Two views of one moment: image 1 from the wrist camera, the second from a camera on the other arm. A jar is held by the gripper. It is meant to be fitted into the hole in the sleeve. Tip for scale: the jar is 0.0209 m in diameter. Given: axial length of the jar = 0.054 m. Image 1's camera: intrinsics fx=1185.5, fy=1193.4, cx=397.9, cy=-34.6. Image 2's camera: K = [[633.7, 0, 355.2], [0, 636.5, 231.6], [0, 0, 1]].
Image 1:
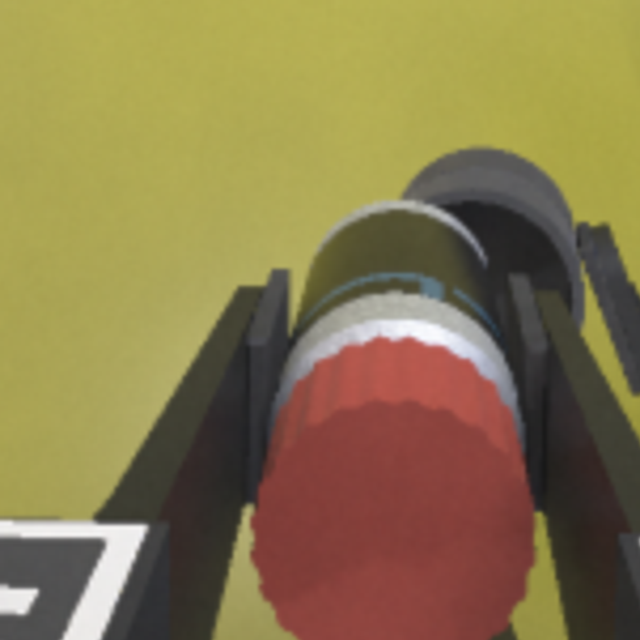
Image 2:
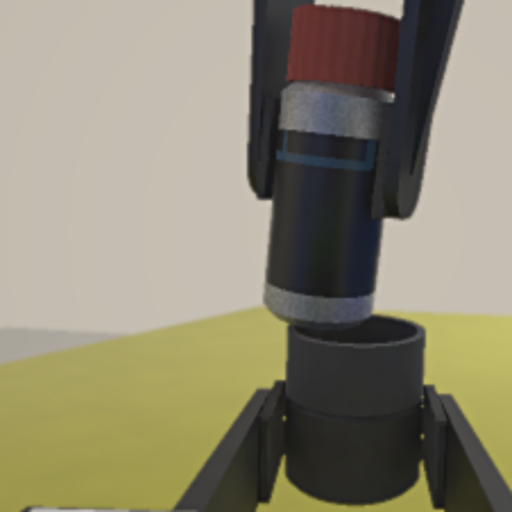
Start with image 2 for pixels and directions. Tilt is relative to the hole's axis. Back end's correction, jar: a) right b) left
b
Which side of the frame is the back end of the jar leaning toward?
Right
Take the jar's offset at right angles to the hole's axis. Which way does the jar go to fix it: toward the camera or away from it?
Toward the camera, 5 mm.
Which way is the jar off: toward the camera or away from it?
Away from the camera, 5 mm.
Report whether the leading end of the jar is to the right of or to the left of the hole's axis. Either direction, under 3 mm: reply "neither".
left
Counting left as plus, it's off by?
7 mm
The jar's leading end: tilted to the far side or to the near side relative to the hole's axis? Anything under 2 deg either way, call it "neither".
far side
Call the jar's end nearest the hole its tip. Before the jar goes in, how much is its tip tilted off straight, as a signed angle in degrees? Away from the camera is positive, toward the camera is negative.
+4°
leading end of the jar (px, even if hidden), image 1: [398, 285]
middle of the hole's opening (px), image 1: [474, 299]
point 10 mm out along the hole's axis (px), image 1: [470, 327]
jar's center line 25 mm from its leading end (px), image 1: [397, 371]
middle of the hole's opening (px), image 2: [356, 327]
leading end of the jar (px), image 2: [317, 315]
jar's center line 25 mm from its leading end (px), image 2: [331, 184]
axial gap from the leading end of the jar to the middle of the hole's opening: 1 mm
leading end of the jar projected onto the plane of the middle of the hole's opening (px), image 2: [317, 320]
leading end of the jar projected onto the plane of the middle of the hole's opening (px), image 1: [399, 283]
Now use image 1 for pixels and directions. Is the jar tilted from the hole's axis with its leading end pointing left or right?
left
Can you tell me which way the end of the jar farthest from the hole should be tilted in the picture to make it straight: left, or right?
Left
